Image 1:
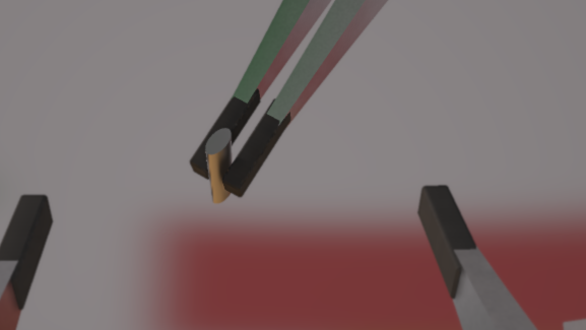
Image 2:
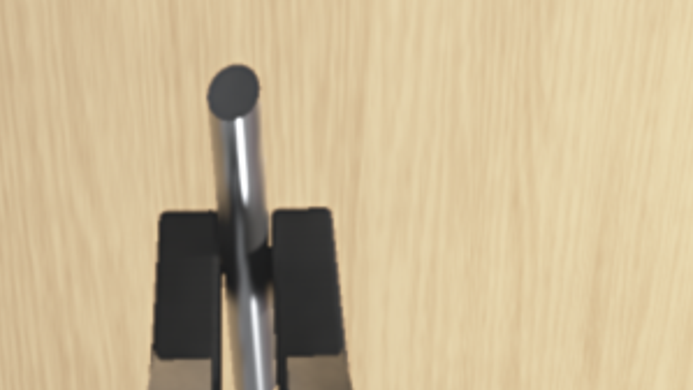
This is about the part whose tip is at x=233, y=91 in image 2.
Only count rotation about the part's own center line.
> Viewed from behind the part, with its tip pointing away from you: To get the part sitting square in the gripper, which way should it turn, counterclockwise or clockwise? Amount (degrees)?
Clockwise, 5 degrees
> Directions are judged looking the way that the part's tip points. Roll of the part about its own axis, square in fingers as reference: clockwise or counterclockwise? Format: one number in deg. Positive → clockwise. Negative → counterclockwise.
-5
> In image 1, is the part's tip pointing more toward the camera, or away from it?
Toward
